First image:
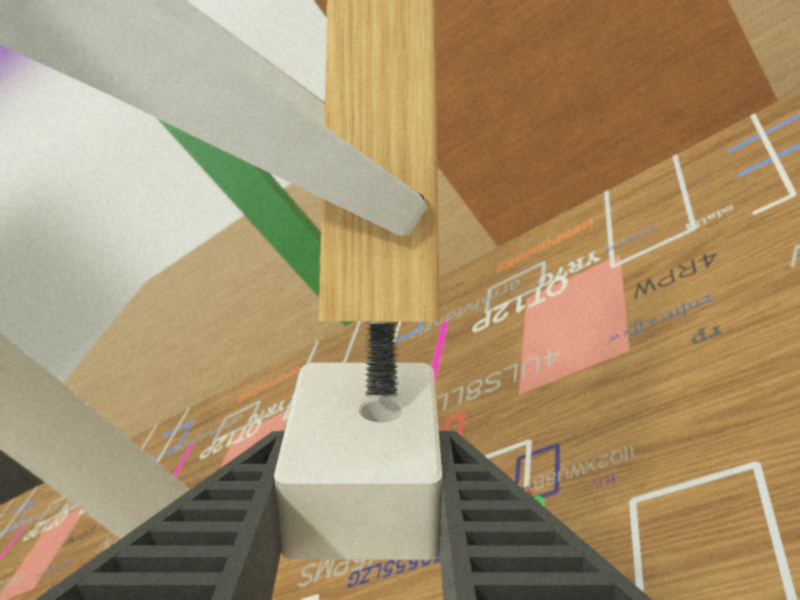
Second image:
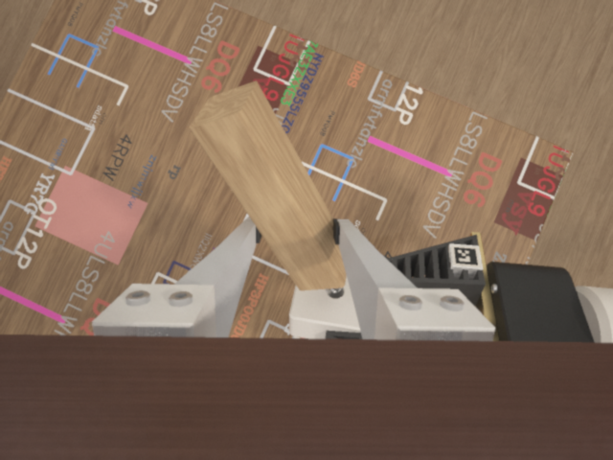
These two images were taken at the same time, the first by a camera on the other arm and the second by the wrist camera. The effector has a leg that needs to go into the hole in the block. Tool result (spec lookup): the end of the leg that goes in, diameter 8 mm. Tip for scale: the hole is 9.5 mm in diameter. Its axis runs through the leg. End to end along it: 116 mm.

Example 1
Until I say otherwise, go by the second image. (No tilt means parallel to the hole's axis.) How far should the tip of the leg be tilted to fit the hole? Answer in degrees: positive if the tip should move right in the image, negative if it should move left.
-26°
